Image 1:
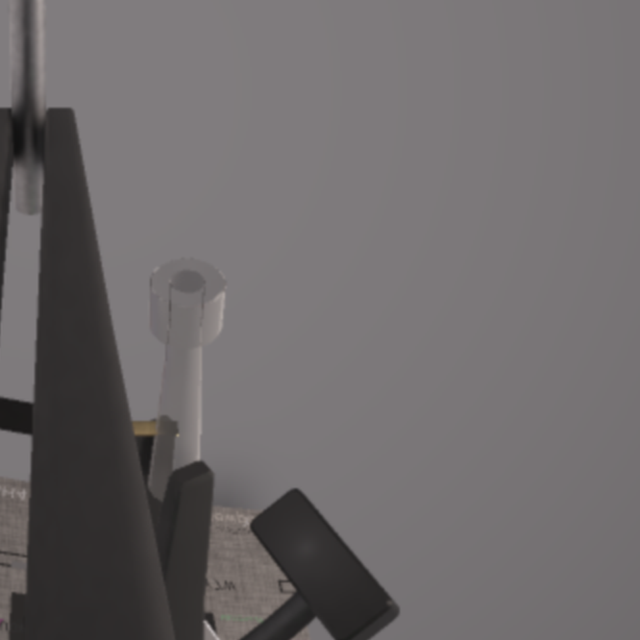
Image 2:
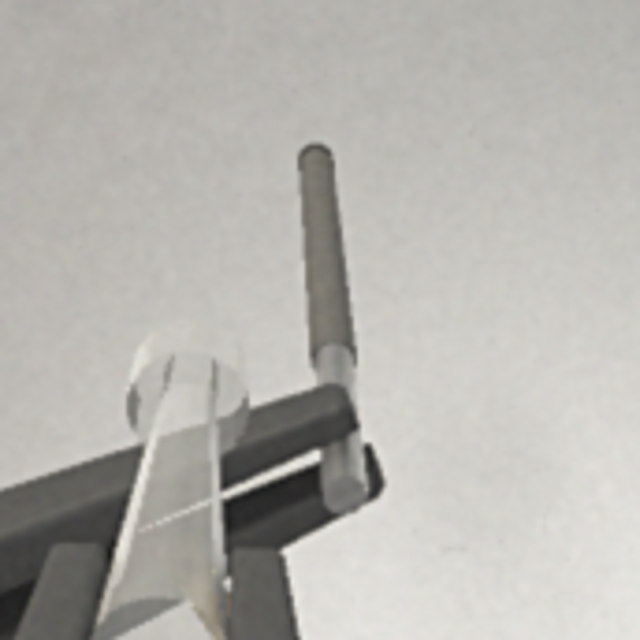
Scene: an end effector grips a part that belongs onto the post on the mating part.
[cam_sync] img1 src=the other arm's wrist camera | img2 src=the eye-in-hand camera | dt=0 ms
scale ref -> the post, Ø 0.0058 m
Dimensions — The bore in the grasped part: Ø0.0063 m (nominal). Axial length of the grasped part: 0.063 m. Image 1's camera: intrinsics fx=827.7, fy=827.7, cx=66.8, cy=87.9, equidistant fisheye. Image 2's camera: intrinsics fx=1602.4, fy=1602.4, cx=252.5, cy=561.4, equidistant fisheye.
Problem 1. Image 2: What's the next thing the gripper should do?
Tilt the part's rear end 3° to the far side, pivoting on its leading end. Move the part 18.8 mm right and 22.6 mm to the far side. Then guide it straight on.
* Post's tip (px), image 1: (30, 205)
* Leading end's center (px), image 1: (187, 281)
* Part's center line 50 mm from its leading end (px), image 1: (176, 450)
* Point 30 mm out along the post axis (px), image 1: (33, 328)
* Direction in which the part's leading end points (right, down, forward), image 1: [-0.04, -0.89, -0.46]
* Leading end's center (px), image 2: (191, 373)
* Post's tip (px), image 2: (345, 495)
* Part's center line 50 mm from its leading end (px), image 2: (167, 583)
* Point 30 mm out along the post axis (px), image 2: (356, 625)
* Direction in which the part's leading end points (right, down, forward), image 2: [0.01, -0.48, 0.88]
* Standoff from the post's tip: 10.9 mm
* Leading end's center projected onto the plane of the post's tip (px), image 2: (195, 336)
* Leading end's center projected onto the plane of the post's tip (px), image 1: (193, 232)
